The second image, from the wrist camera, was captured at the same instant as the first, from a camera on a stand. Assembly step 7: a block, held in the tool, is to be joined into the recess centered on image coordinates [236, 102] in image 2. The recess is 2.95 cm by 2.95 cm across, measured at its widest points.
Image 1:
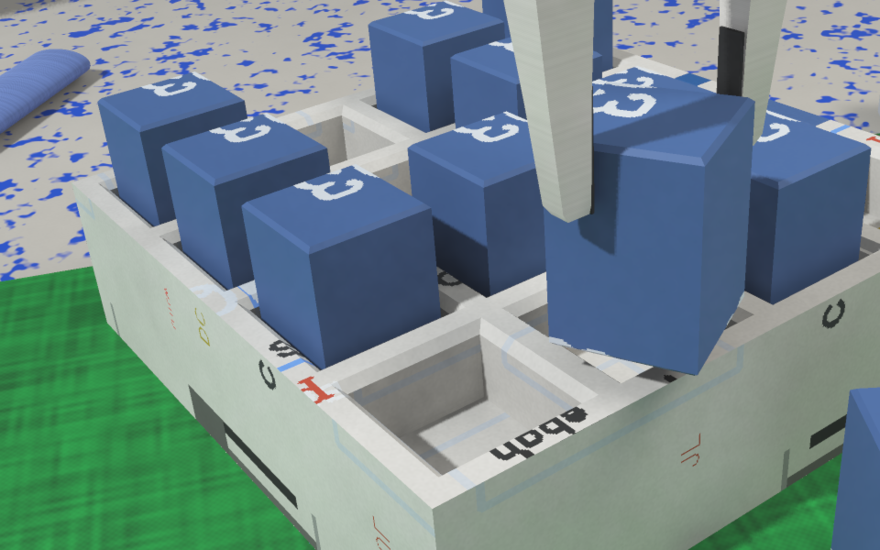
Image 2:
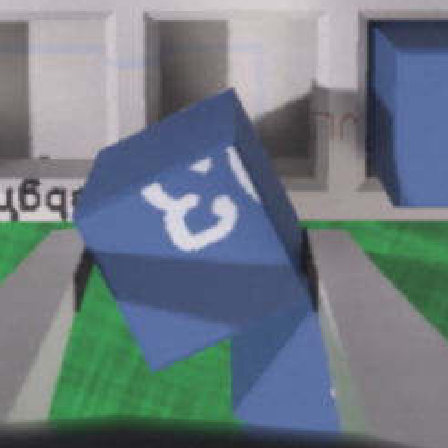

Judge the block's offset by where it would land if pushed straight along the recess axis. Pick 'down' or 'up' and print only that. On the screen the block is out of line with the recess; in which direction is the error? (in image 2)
down

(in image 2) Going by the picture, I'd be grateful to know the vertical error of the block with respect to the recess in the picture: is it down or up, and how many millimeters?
Down, 13 mm

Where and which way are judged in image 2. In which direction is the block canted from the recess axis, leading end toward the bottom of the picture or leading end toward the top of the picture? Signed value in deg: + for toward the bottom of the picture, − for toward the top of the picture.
-0.1

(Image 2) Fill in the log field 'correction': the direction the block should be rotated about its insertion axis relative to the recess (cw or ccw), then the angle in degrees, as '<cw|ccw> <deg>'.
cw 26.2

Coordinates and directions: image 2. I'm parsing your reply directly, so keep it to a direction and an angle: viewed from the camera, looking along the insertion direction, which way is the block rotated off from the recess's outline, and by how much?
counterclockwise 26.2°

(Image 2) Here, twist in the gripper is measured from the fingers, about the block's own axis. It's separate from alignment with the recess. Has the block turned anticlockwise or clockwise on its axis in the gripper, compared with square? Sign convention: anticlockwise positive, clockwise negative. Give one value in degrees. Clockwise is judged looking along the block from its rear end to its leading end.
+26.2
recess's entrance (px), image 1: (625, 311)
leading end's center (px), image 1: (648, 323)
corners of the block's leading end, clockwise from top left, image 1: (608, 277), (737, 302), (693, 375), (556, 344)
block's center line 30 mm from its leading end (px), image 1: (649, 169)
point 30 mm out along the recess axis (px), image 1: (626, 167)
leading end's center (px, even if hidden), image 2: (199, 182)
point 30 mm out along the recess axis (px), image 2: (240, 142)
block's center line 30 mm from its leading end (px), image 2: (194, 238)
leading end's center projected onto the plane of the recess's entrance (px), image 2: (199, 172)
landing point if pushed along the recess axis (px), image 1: (647, 353)

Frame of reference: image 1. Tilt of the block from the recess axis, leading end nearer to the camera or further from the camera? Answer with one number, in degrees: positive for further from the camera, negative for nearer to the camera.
+0.3

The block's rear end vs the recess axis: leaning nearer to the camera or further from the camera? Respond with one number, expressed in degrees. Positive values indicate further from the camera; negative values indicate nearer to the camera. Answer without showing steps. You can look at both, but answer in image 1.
-0.3

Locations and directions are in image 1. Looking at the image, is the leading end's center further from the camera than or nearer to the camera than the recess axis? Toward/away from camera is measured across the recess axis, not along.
nearer
